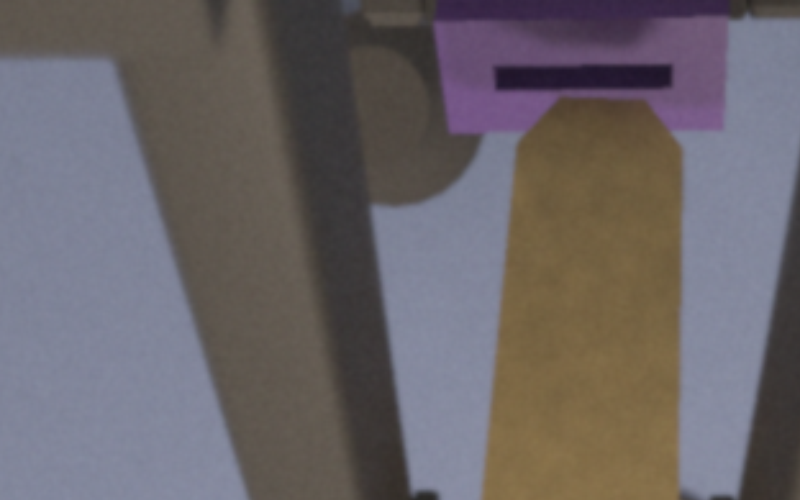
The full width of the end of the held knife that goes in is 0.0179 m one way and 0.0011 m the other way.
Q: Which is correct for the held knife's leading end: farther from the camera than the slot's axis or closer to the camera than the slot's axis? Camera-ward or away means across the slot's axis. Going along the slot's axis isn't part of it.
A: closer
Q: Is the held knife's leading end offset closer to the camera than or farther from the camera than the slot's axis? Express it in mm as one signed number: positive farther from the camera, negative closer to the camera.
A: -2.1
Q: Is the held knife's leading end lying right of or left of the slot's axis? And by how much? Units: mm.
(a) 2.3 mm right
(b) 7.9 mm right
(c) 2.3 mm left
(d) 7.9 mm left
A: a
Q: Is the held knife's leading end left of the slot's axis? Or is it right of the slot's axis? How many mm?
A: right, 2.3 mm
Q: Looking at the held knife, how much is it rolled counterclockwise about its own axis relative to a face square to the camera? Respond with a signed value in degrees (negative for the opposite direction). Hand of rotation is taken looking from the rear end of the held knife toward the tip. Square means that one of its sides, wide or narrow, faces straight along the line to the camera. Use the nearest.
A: 1.1
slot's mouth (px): (583, 77)
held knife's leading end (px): (602, 99)
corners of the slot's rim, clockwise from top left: (492, 65), (673, 63), (672, 88), (495, 91)
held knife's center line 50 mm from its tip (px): (582, 459)
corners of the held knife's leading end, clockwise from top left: (559, 96), (645, 99), (645, 103), (559, 100)
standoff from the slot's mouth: 6.1 mm
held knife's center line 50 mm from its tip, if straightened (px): (579, 458)
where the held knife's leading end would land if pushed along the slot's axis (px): (604, 63)
